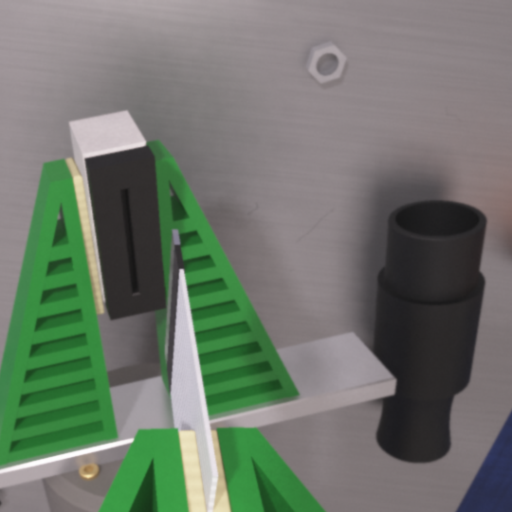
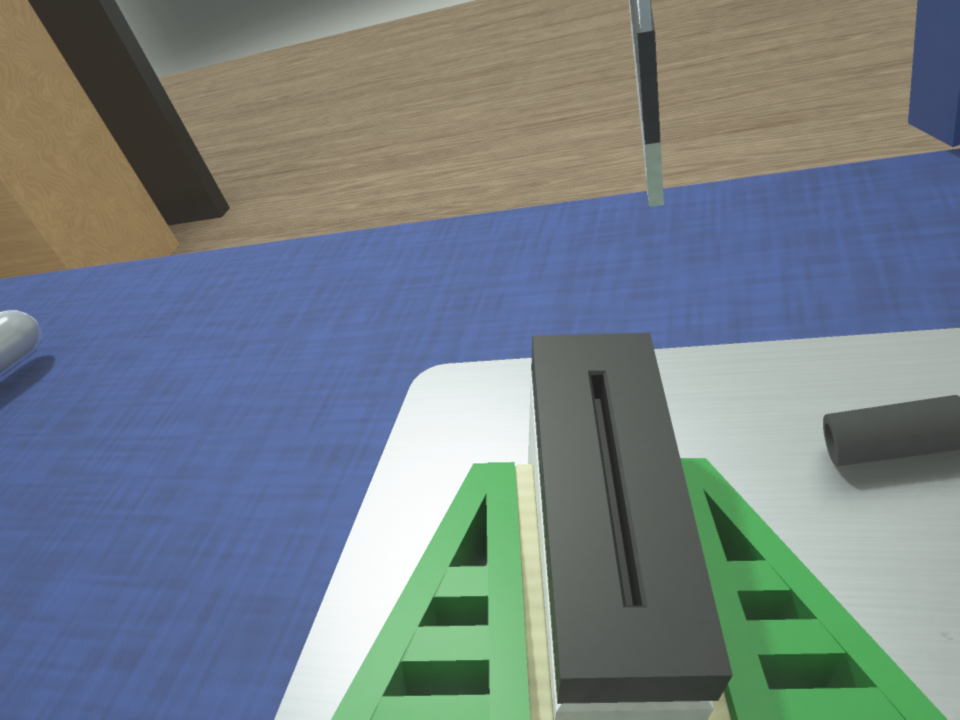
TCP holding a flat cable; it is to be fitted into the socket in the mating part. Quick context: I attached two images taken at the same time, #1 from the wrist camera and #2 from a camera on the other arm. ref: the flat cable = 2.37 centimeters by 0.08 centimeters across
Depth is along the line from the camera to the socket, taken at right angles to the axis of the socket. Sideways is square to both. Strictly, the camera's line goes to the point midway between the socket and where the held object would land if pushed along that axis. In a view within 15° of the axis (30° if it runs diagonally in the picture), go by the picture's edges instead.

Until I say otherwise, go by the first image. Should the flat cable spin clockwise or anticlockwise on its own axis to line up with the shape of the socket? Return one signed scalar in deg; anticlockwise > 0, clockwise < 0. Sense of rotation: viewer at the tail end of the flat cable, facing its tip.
6.0

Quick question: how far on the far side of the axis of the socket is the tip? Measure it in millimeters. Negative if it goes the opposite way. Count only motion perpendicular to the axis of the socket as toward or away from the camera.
-8.8

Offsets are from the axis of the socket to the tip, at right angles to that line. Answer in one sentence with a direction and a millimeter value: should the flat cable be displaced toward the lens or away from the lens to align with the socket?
It should be displaced 8.8 mm away from the lens.
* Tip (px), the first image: (170, 294)
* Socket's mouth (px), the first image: (131, 245)
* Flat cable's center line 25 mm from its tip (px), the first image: (186, 411)
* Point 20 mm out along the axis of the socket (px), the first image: (157, 304)
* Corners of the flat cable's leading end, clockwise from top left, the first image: (172, 230), (177, 230), (169, 350), (164, 350)
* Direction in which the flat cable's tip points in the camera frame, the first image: [-0.01, -0.65, 0.76]
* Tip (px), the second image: (644, 101)
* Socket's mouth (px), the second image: (613, 473)
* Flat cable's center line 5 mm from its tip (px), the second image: (639, 27)
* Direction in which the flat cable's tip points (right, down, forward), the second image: [0.22, 0.67, 0.71]
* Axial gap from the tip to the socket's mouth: 29.9 mm
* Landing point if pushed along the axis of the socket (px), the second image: (602, 394)
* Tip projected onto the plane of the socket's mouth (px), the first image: (127, 203)
